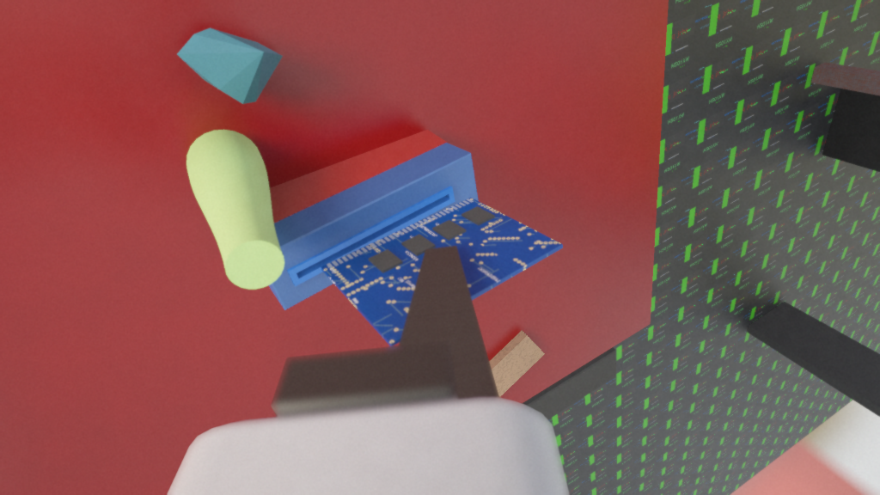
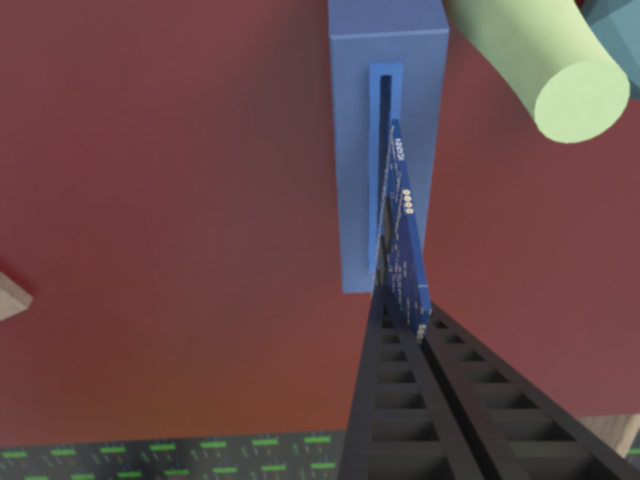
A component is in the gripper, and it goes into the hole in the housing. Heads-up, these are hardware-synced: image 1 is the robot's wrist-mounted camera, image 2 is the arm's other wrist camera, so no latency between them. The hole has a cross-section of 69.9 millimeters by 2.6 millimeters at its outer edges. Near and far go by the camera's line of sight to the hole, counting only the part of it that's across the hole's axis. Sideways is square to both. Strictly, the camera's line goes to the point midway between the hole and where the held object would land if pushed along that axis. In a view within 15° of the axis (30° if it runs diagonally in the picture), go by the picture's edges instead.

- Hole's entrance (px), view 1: [378, 233]
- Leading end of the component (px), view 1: [401, 231]
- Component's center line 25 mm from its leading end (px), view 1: [436, 256]
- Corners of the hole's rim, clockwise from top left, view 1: [297, 272], [448, 194], [449, 199], [299, 278]
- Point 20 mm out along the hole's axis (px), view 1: [404, 254]
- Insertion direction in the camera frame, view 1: [-0.56, -0.40, 0.72]
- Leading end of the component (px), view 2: [382, 221]
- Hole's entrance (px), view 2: [382, 187]
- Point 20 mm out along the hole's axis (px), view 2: [388, 244]
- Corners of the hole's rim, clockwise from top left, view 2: [380, 76], [392, 76], [384, 266], [375, 266]
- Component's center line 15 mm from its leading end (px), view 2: [387, 264]
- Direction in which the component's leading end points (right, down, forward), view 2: [-0.02, -0.76, 0.65]
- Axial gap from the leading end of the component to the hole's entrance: 5 mm
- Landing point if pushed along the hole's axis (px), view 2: [380, 206]
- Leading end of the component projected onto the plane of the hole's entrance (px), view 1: [394, 225]
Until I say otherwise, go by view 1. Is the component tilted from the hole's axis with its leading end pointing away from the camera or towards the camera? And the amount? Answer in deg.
1 deg away
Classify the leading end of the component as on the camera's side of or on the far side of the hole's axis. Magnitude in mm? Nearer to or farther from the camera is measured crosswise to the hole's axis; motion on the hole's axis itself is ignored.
4 mm to the far side
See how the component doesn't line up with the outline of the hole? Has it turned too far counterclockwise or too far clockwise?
clockwise
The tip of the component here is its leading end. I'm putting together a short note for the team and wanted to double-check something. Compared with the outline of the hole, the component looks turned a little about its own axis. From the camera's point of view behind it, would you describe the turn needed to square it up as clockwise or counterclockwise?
Counterclockwise
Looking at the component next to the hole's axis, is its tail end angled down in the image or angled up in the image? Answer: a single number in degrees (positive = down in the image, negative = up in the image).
-1
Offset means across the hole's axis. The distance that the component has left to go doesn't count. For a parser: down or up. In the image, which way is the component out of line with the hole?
up
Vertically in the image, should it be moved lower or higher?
Lower
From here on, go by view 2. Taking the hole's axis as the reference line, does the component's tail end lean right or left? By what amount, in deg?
1 deg right
